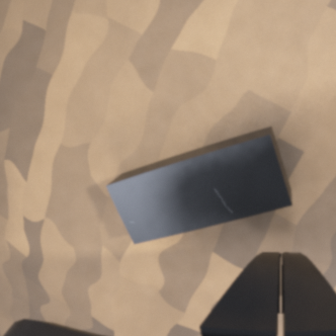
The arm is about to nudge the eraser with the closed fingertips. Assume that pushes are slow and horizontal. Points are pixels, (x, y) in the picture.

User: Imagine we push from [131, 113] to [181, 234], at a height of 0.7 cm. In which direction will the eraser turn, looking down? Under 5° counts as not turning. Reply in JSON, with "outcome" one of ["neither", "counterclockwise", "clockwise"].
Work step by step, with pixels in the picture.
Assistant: In the picture, it goes mostly down.
The center of mass is at [197, 188].
The push's line passes left of the center of mass.
Pushing down, left of the center of mass, turns it counterclockwise.
Answer: {"outcome": "counterclockwise"}
